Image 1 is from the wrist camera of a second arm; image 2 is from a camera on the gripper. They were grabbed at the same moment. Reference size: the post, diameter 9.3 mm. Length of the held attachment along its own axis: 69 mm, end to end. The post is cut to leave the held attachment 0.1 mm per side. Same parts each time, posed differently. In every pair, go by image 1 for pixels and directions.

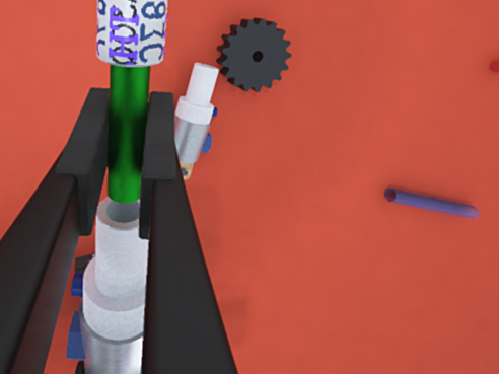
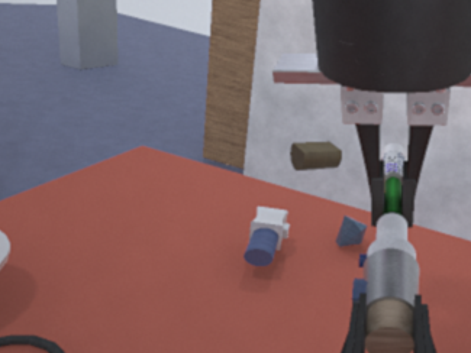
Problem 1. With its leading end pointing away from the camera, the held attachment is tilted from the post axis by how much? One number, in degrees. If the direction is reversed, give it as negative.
0

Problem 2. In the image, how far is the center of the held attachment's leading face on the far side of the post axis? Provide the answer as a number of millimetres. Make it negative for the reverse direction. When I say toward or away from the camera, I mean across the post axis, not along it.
0.0

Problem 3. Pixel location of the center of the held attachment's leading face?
(124, 209)

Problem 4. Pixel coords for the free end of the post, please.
(125, 191)

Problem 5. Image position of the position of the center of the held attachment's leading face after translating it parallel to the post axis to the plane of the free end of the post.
(125, 191)

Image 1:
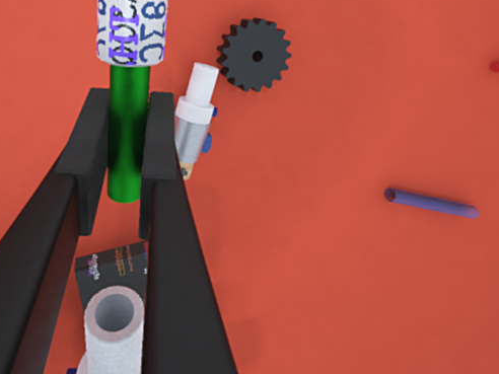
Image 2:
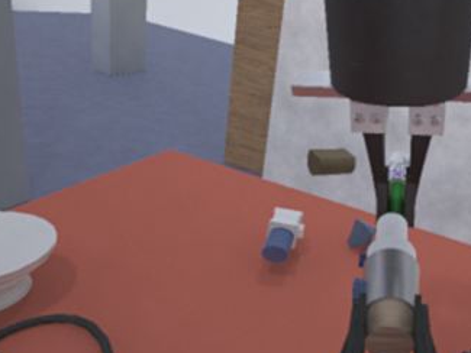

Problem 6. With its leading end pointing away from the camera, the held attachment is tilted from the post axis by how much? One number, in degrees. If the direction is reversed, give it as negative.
-1

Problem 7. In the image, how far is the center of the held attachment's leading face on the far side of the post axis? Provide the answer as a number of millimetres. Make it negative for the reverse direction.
-12.5

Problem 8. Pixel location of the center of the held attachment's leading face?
(114, 311)

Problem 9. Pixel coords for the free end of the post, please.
(125, 191)

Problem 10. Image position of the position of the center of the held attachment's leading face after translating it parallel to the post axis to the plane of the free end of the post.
(117, 226)

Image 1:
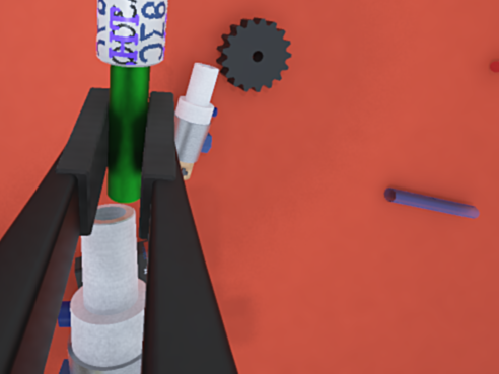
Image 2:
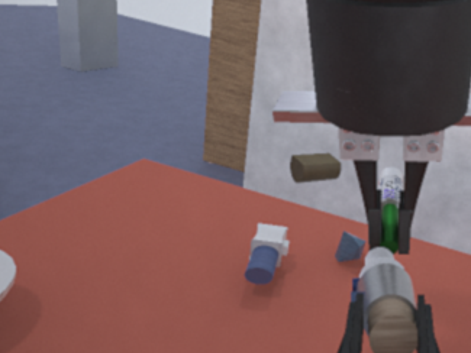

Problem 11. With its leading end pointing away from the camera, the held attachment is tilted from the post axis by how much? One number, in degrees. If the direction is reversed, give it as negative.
19

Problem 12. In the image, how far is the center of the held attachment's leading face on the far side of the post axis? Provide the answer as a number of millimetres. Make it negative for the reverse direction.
2.2

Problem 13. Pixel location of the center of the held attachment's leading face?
(108, 212)

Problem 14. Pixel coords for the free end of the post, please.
(125, 191)

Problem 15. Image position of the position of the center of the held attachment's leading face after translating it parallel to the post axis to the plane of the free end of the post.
(108, 186)
